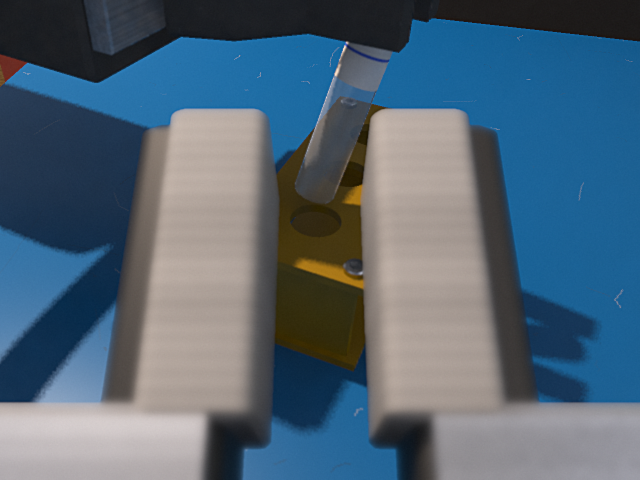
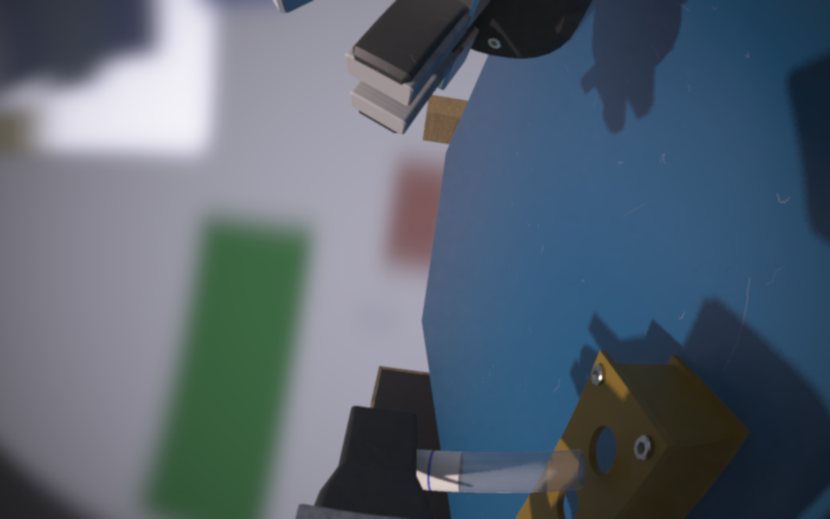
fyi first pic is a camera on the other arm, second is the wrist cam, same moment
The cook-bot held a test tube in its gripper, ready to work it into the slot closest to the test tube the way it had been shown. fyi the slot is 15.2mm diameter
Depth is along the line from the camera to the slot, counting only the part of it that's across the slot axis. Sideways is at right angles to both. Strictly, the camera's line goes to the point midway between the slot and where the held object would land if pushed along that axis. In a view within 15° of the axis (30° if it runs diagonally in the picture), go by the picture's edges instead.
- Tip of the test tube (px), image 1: (313, 193)
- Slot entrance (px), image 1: (315, 220)
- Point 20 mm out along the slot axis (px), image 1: (320, 163)
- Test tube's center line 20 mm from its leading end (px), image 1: (336, 132)
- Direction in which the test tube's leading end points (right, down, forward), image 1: [-0.33, 0.81, 0.48]
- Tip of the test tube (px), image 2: (582, 469)
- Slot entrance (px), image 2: (601, 450)
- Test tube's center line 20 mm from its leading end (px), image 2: (513, 472)
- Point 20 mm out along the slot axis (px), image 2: (540, 452)
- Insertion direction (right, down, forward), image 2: [0.99, 0.14, 0.02]
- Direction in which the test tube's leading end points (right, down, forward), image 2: [0.97, -0.04, -0.23]
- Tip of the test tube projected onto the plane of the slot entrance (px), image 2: (598, 468)
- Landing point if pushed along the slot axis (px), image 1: (312, 209)
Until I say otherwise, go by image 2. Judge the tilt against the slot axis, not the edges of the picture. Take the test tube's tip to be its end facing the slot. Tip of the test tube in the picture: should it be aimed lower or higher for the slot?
lower
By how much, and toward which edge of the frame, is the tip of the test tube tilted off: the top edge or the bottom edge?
2° toward the top edge
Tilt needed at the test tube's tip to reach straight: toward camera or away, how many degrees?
Away, 18°
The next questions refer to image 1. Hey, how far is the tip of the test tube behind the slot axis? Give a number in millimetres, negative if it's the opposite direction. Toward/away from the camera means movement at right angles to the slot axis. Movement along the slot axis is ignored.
5.2
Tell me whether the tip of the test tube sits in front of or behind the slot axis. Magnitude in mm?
5.2 mm behind
